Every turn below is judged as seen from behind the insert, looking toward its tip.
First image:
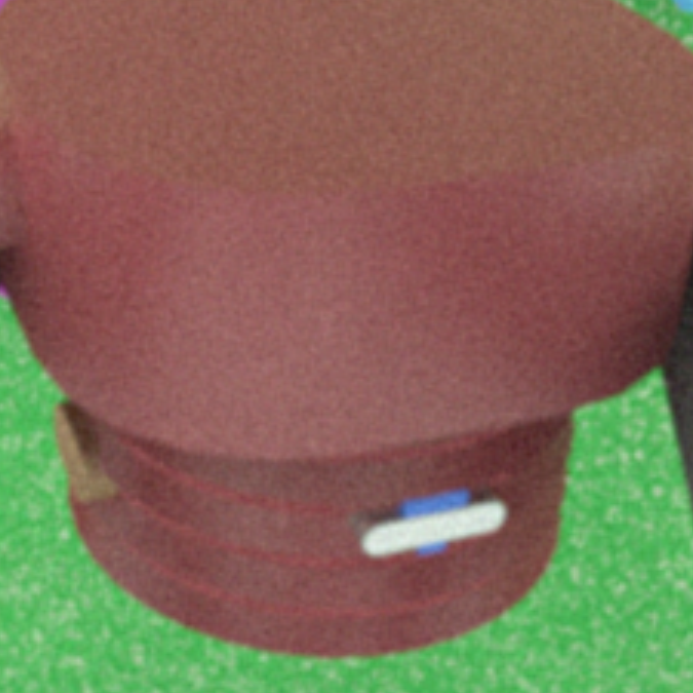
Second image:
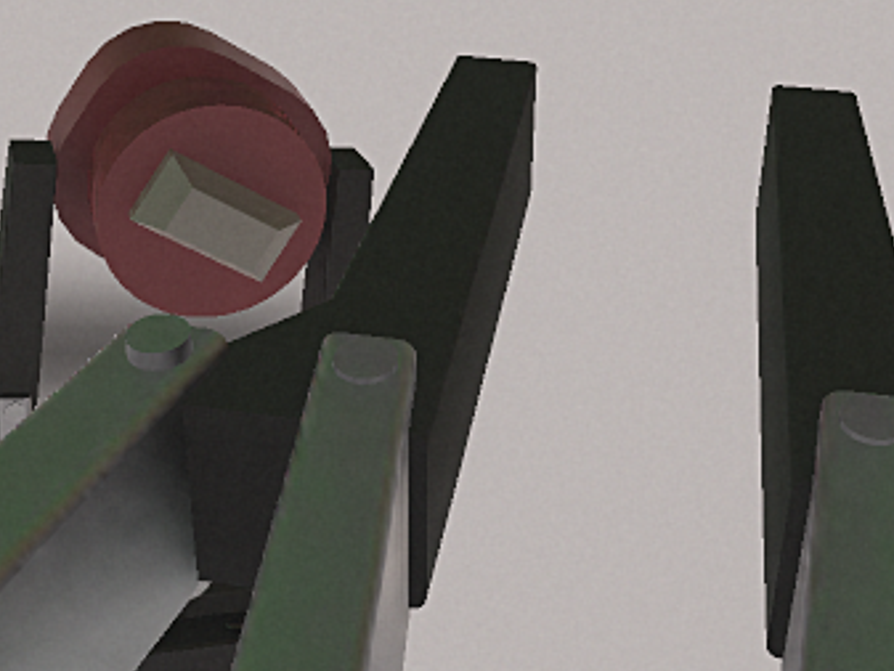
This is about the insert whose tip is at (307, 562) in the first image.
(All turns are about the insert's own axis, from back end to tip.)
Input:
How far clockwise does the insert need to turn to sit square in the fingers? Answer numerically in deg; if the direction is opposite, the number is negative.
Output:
26.3
